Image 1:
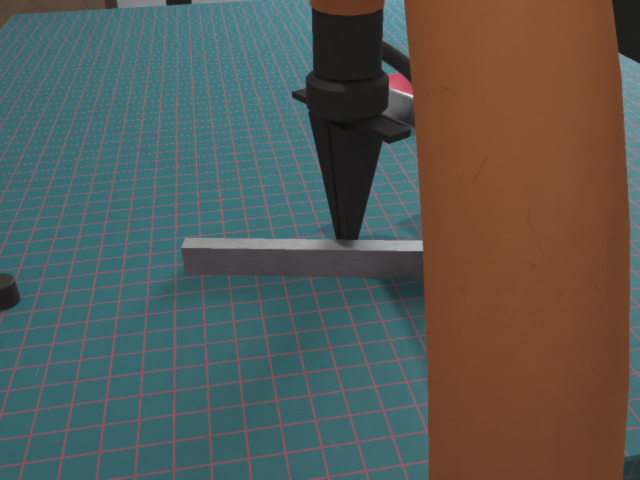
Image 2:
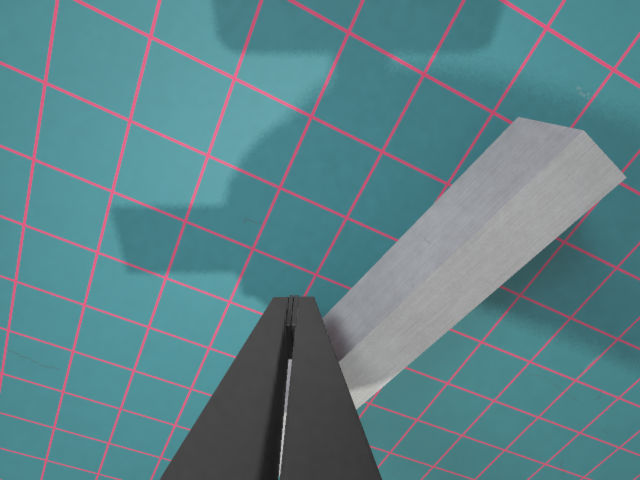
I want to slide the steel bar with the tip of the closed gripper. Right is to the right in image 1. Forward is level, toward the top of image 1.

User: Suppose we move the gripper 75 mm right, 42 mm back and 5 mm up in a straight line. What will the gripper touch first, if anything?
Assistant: The steel bar
